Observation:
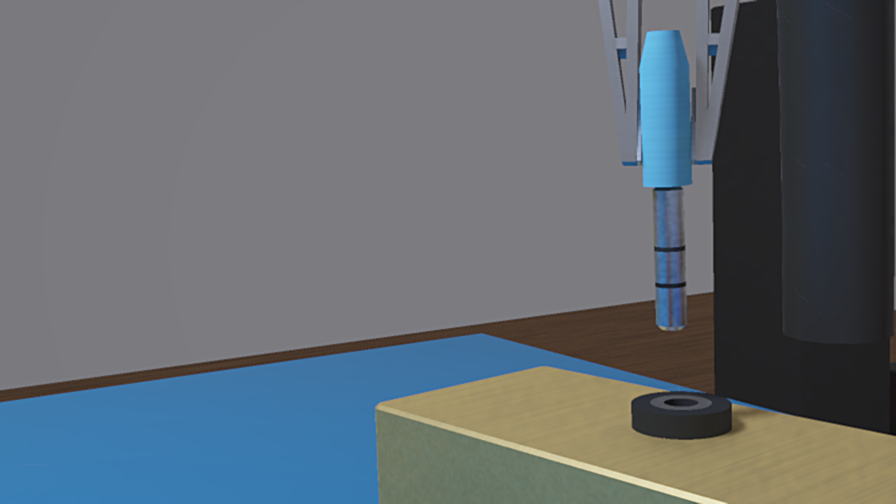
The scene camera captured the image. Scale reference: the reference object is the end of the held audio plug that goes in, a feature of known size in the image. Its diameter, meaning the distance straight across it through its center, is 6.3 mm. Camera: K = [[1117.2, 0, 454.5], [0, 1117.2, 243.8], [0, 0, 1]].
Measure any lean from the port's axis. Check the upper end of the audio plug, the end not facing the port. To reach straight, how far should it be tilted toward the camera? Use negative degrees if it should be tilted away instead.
-2°
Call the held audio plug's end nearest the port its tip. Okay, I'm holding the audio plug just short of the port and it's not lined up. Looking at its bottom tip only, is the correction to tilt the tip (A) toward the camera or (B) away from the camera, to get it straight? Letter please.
A
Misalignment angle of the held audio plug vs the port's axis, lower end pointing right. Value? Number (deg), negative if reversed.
1
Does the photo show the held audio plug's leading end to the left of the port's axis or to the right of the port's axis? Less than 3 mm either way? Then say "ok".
ok
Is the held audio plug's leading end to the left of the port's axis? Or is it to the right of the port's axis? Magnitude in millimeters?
left, 1.7 mm
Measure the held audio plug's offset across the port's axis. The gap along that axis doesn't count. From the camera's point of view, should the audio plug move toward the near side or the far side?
Toward the near side.
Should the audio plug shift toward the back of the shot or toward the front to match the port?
Toward the front
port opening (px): (681, 402)
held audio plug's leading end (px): (671, 328)
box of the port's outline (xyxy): [663, 398, 698, 406]
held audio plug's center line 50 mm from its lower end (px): (664, 86)
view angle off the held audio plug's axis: 78 degrees
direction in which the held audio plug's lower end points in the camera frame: [0.05, 0.99, 0.13]
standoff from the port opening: 15.0 mm
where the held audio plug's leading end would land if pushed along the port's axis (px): (672, 398)
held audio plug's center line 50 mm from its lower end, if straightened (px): (668, 86)
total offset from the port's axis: 3.5 mm
